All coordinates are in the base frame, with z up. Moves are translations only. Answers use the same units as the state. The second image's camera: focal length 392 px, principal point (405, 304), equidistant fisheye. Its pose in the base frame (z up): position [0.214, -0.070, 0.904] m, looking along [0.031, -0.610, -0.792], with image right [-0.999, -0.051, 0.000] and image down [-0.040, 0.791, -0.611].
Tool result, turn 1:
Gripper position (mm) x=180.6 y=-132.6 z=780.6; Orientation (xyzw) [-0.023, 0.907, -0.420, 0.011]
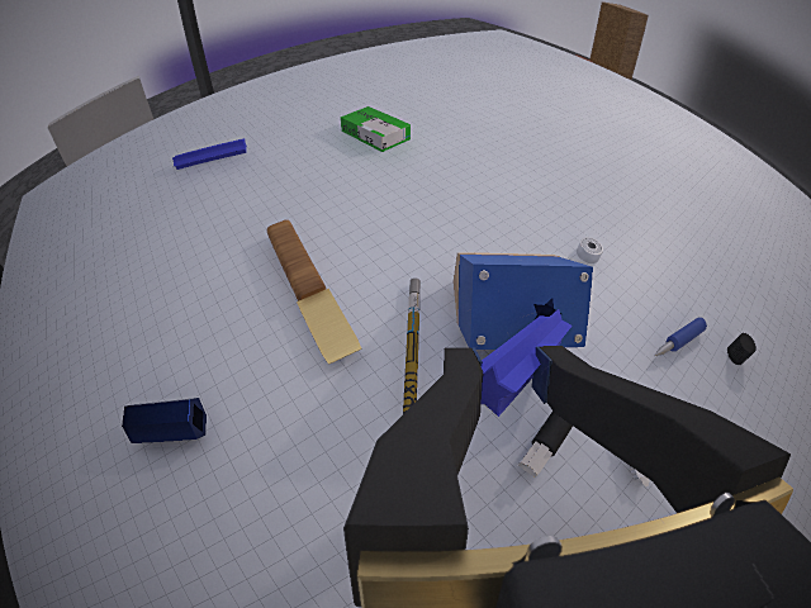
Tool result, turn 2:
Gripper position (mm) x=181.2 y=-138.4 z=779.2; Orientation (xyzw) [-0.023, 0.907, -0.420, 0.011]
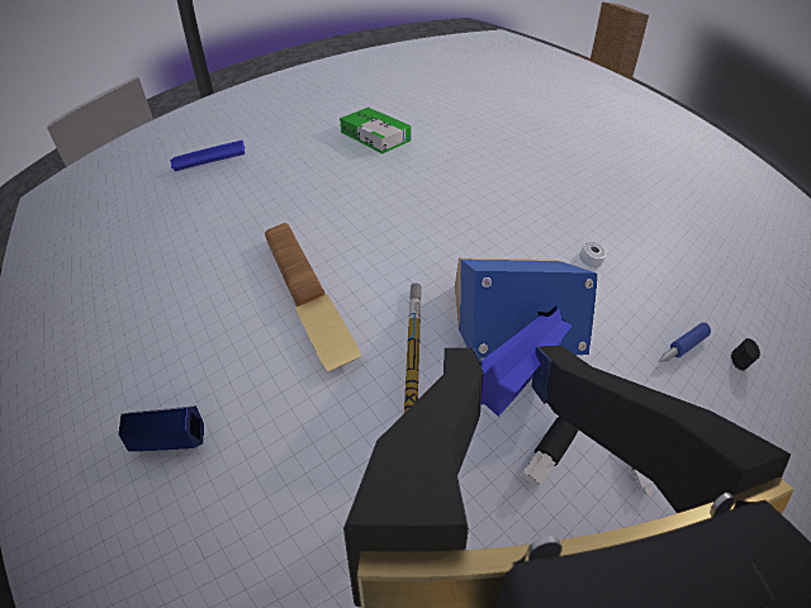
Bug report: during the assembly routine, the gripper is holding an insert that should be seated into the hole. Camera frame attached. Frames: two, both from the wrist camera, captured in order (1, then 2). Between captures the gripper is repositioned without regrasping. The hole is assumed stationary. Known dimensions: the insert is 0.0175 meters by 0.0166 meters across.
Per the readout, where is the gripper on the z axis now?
779.2 mm
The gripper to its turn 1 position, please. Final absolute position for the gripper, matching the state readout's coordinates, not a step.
x=180.6 y=-132.6 z=780.6
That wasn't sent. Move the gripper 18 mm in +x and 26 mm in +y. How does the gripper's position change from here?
x=18.0 y=26.0 z=0.0
